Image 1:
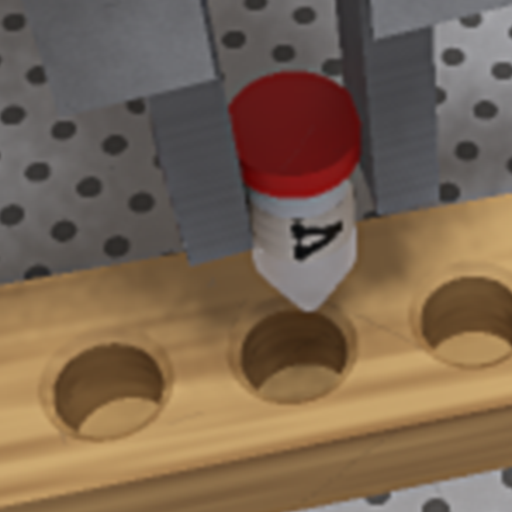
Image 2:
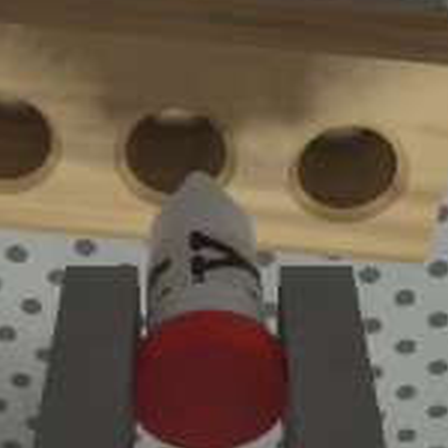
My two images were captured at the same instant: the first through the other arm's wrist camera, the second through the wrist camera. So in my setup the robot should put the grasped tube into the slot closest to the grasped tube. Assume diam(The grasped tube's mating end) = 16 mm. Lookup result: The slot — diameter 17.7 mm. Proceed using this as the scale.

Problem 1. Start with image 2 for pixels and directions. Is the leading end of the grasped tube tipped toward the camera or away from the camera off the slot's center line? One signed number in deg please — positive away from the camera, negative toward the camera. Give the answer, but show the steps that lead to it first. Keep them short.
If it were straight, the grasped tube would be seen about 35° from end-on
It's seen about 35° from end-on
Its back end leans 35 - 35 = 0°
Answer: 0
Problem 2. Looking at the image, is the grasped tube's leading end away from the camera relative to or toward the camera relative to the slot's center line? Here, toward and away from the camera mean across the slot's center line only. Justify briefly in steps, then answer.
Image 2: leading end at (199, 181), slot at (175, 159)
Image 1: leading end at (309, 300), slot at (292, 348)
Let g be the gap along the axis, d the offset away from image 2's camera, and s the offset to the right in image 2
s ≈ 4.1 mm
In image 2 it looks 3.5 mm out along the axis: 0.56 g + 0.83 d - 0.02 s = 3.5
In image 1 it looks 7.1 mm out along the axis: 0.53 g - 0.85 d + 0.07 s = 7.1
Solving: g = 9.5 mm, d = -2.1 mm
Answer: Toward
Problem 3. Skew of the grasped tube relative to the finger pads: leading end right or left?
Left
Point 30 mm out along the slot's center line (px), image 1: (274, 245)
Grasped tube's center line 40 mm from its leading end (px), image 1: (295, 148)
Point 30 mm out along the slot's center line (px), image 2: (169, 273)
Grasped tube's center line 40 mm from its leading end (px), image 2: (208, 363)
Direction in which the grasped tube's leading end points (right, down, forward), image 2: [-0.04, -0.52, 0.85]
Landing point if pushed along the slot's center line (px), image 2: (199, 149)
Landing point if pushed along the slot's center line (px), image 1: (314, 331)
